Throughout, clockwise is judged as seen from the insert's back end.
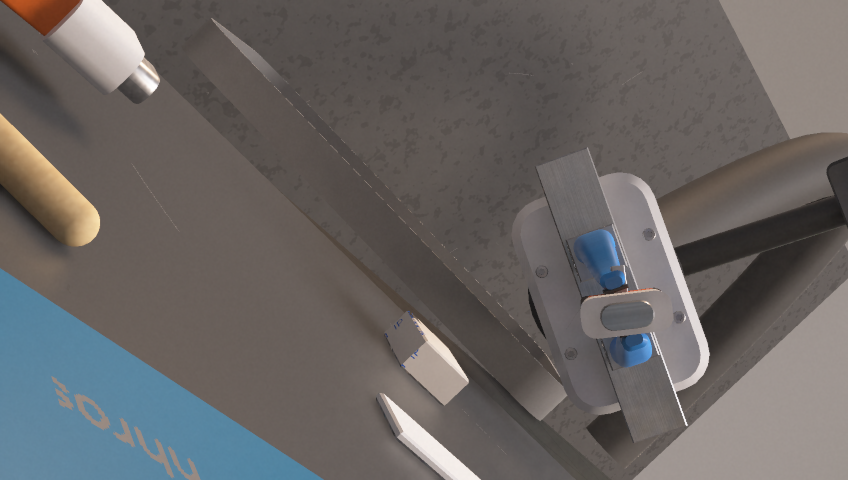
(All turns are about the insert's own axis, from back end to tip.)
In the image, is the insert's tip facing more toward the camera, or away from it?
toward

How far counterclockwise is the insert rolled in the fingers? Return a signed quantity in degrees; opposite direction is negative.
12
